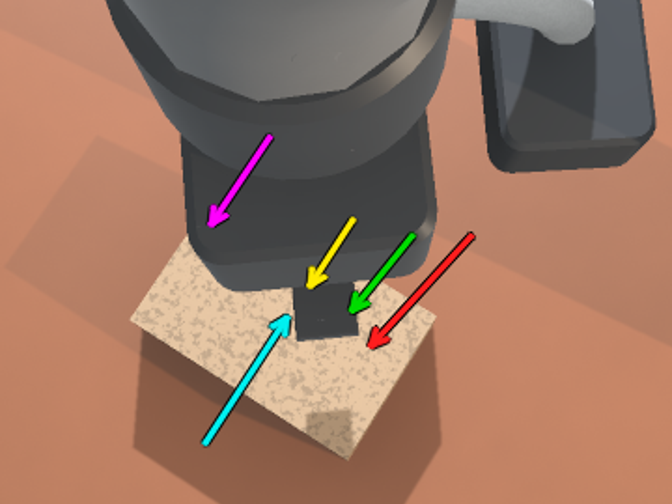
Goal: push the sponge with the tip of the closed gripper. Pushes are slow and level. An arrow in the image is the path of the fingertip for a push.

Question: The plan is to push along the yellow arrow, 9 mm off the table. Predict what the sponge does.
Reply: It slides along with almost no turn.
